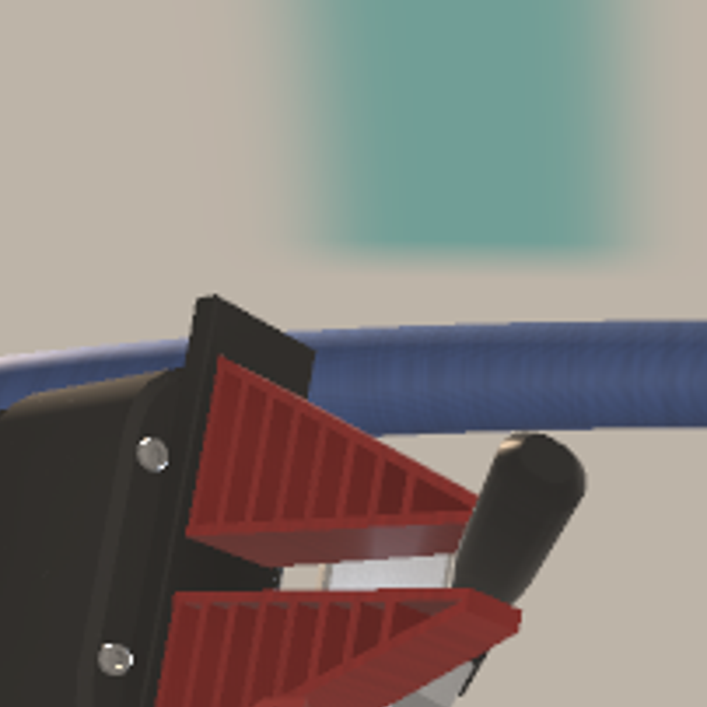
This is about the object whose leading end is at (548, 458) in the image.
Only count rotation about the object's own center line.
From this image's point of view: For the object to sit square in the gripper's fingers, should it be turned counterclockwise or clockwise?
Counterclockwise
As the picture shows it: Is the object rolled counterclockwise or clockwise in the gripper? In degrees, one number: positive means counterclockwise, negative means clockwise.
-20
